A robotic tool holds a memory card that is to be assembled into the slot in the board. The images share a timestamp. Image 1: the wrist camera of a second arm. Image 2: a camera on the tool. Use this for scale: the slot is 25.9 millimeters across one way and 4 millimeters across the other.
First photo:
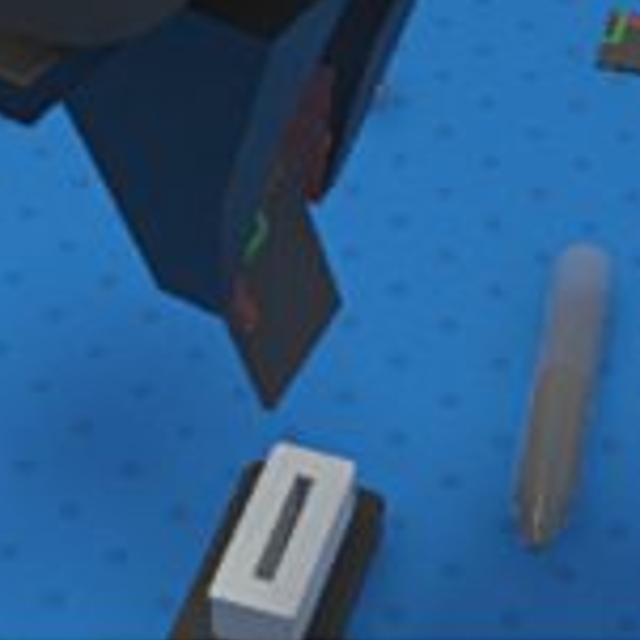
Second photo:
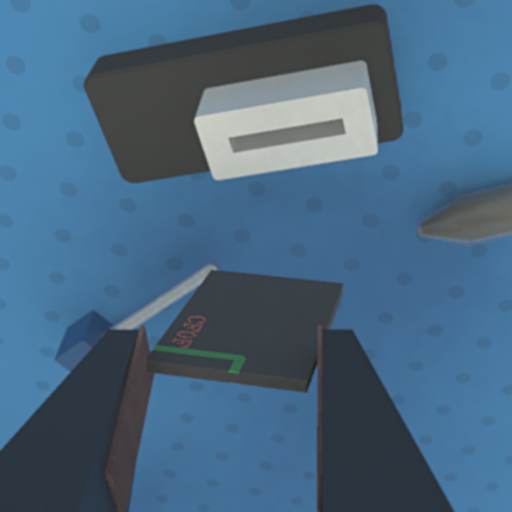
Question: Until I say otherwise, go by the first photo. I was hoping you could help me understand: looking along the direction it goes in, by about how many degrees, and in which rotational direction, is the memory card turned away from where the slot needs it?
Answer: 11.7° clockwise
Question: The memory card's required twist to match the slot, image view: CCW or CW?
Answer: CCW
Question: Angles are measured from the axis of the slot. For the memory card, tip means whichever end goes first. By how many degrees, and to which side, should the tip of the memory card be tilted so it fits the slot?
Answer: 15.8° to the left
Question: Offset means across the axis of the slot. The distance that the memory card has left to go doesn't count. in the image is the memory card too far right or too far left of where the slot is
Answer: too far right
